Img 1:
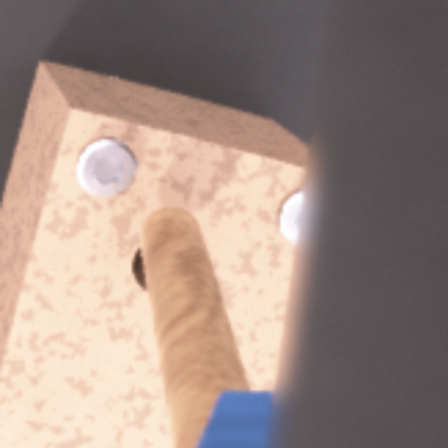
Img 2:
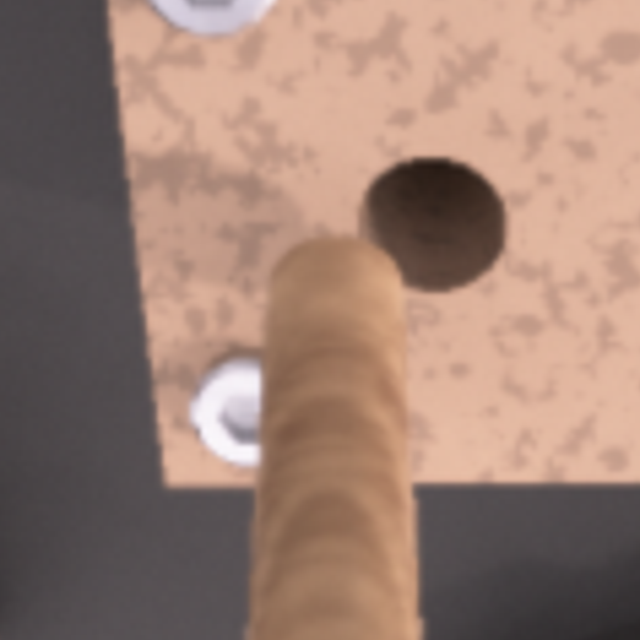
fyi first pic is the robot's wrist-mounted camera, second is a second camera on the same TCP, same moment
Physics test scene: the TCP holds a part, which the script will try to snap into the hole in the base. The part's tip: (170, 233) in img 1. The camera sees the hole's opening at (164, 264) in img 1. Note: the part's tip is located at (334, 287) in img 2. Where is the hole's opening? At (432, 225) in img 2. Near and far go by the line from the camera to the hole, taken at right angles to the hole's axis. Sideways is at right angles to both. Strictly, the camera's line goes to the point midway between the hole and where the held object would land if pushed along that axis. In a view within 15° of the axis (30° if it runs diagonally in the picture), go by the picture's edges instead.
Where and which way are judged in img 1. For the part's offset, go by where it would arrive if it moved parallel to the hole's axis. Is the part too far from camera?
No

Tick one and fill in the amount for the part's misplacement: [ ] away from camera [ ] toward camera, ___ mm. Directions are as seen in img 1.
Toward camera, 5 mm

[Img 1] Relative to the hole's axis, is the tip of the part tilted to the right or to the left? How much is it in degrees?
8 deg right

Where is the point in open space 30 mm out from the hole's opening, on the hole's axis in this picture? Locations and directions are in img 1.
(234, 380)

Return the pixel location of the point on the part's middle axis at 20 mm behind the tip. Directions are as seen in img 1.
(187, 309)

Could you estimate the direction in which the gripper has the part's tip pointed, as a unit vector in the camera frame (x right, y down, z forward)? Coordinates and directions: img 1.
[-0.07, -0.57, 0.82]

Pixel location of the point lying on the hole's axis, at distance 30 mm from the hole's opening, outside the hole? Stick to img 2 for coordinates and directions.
(404, 541)

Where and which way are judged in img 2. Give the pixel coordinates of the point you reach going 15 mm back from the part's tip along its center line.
(334, 467)

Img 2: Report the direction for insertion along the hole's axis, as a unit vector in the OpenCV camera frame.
[0.07, -0.59, 0.80]

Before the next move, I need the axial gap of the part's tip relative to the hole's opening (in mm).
4

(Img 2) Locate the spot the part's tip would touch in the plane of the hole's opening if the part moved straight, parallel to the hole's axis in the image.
(340, 257)

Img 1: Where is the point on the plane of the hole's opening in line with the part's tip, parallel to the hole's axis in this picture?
(163, 223)

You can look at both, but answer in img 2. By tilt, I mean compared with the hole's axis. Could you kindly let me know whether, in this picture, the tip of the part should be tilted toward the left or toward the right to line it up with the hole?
The tip should be tilted toward the right.

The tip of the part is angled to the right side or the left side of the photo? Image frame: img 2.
It is angled to the left side.

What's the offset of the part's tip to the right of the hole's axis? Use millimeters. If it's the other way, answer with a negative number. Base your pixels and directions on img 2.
-5

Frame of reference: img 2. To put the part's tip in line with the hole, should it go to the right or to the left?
right
